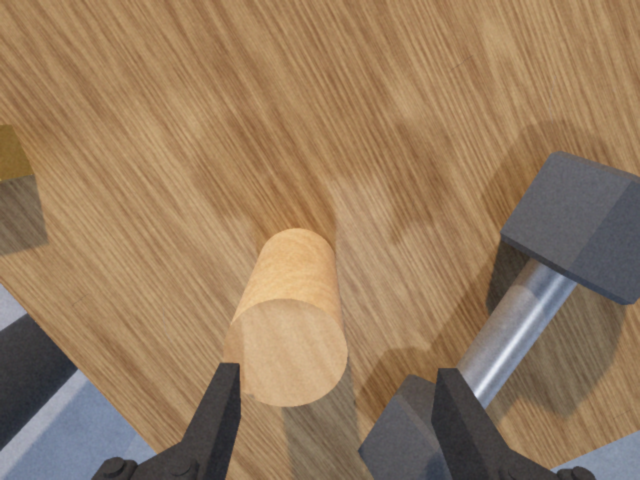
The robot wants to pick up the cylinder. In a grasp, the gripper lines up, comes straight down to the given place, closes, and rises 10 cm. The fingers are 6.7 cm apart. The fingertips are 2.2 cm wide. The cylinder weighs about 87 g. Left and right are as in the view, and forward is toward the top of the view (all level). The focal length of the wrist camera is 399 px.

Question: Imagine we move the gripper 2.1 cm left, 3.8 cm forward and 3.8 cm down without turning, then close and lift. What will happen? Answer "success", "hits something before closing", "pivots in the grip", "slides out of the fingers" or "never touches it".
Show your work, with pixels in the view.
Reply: Open fingertips: (201, 251) and (366, 256)
Their height above the table: 6.4 cm
Way in: clear.
The fingers overlap it by 2.7 cm from their tips.
They meet a corner or a slope.
That's too steep for friction to hold.
Answer: slides out of the fingers

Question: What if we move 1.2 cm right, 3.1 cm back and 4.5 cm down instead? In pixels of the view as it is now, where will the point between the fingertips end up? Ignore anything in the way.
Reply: (357, 384)

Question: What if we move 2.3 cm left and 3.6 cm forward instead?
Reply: (266, 297)

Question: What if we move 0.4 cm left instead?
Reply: (327, 393)

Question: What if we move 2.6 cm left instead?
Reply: (261, 393)
